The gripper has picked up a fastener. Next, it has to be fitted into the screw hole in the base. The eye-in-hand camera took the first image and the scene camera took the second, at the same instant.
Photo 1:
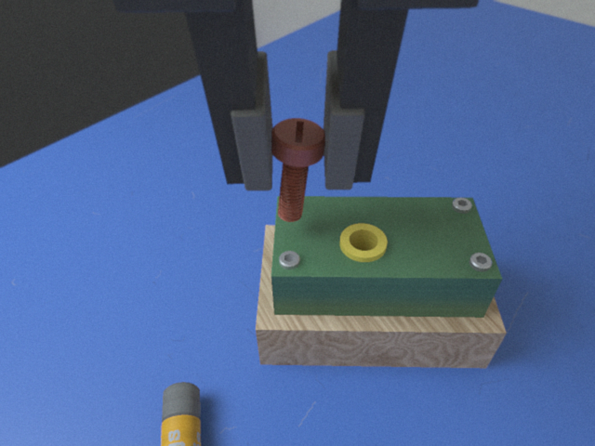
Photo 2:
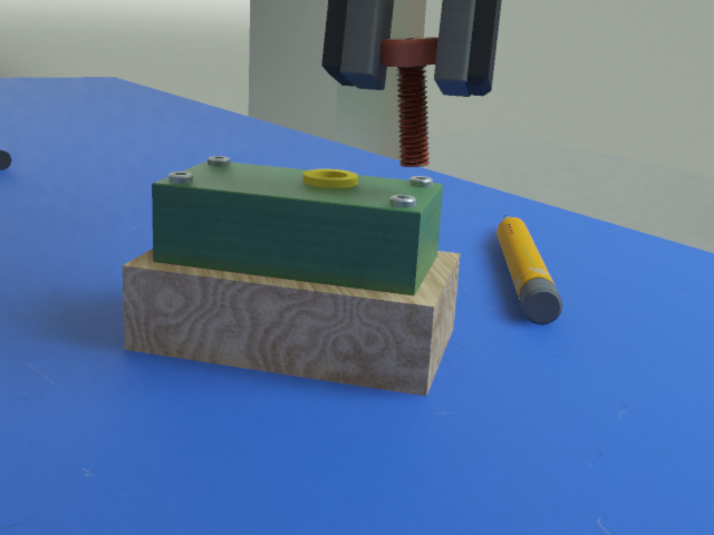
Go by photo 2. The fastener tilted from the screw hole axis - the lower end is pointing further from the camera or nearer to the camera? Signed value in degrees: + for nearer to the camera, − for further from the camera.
+1
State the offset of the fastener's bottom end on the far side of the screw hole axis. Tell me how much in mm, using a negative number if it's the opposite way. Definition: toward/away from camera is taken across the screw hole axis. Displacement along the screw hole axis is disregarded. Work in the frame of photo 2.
-10.5
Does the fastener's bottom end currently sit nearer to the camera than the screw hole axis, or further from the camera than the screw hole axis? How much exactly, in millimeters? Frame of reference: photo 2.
nearer, 10.5 mm
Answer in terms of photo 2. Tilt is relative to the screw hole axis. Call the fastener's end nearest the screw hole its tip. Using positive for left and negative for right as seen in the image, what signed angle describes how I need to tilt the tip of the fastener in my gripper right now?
6°
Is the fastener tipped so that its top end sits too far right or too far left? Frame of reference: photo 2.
left
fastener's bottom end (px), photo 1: (289, 214)
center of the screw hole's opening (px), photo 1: (363, 240)
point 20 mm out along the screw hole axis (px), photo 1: (369, 193)
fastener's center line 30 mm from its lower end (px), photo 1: (299, 135)
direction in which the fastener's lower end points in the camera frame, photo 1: [-0.09, 0.71, 0.70]
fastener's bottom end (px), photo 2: (414, 164)
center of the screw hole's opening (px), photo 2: (330, 174)
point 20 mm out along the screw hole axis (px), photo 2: (334, 99)
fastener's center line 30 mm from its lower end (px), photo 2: (410, 44)
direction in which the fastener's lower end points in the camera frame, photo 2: [0.05, 0.96, 0.28]
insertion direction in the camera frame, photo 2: [-0.05, 0.95, 0.30]
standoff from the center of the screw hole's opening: 5.9 mm
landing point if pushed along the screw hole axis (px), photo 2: (413, 187)
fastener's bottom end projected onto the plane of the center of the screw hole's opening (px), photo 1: (290, 226)
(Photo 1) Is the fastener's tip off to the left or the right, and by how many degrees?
The left, 6°
